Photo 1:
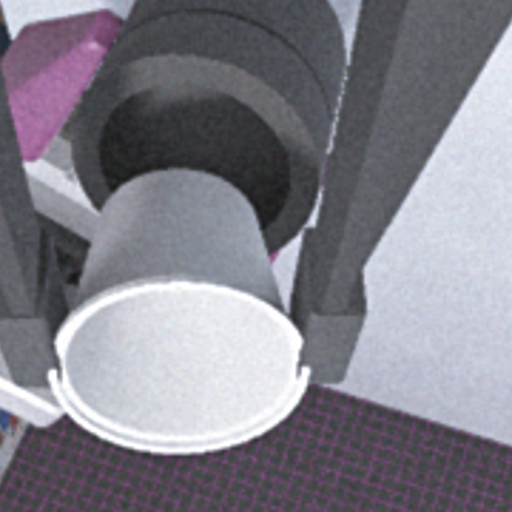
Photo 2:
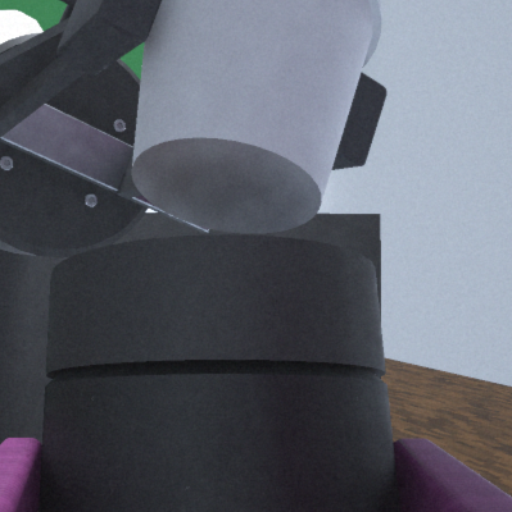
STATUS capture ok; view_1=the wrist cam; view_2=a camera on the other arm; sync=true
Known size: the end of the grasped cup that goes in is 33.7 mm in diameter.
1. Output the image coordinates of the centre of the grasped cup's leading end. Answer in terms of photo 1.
(177, 233)
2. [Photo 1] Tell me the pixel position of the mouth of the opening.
(193, 171)
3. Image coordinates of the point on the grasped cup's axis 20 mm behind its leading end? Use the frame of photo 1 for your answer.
(178, 301)
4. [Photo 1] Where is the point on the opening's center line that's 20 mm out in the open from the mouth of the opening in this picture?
(171, 230)
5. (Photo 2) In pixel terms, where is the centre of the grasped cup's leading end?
(224, 191)
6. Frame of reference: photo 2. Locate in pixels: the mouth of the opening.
(209, 280)
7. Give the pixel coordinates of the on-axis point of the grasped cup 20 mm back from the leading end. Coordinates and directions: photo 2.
(242, 99)
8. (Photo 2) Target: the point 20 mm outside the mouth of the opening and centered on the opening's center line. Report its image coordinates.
(207, 175)
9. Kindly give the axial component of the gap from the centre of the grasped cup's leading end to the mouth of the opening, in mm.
15.2
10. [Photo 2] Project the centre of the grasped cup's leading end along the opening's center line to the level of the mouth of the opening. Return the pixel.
(226, 274)
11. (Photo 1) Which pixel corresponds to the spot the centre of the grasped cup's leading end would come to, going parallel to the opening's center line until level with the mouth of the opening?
(193, 189)
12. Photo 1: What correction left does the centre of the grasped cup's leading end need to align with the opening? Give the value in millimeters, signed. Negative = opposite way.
1.4
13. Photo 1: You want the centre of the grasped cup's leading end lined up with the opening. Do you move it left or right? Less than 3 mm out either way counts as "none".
none
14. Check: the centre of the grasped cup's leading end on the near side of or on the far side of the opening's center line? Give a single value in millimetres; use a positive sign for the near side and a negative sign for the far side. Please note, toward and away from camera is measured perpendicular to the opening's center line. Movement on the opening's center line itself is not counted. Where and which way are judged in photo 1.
-4.9
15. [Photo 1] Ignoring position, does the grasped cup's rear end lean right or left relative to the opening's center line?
Right
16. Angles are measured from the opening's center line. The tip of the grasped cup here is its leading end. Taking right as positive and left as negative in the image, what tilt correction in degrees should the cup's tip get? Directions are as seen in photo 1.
13°
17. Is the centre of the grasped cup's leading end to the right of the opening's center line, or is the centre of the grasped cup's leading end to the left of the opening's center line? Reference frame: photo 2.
Right
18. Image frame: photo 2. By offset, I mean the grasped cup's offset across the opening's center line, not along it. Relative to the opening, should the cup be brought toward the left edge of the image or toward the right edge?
It should be brought toward the left edge.
